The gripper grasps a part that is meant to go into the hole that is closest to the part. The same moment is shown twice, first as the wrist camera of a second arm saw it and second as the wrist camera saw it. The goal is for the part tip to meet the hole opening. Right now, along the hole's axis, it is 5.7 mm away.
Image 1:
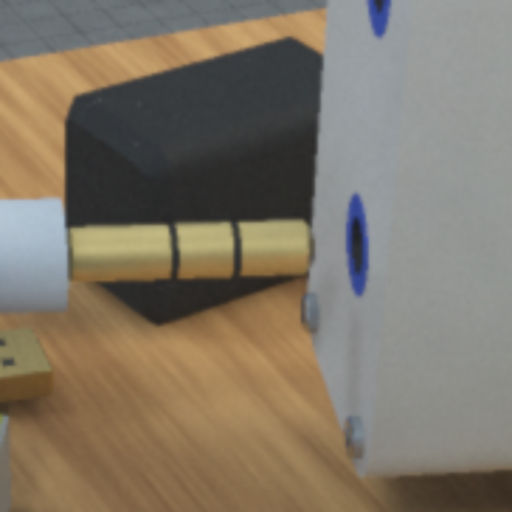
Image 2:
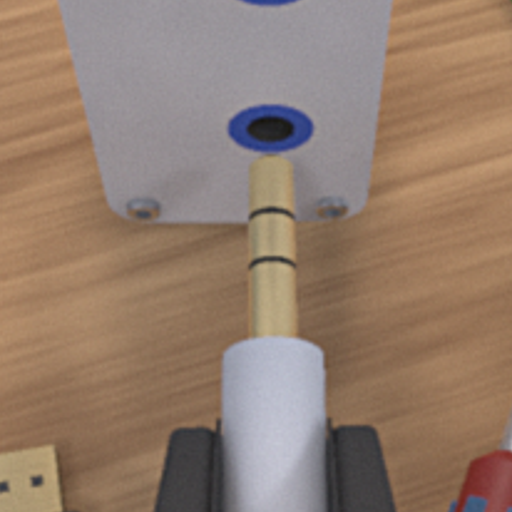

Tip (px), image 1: (311, 246)
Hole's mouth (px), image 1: (357, 245)
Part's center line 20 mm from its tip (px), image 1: (146, 252)
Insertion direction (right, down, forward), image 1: [0.98, -0.07, 0.18]
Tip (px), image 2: (271, 162)
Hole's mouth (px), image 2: (270, 129)
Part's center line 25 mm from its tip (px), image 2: (272, 323)
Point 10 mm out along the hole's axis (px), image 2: (271, 189)
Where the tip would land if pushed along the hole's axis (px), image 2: (270, 129)
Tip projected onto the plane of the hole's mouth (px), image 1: (357, 245)
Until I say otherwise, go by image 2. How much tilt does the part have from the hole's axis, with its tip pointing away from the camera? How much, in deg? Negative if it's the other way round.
0.4
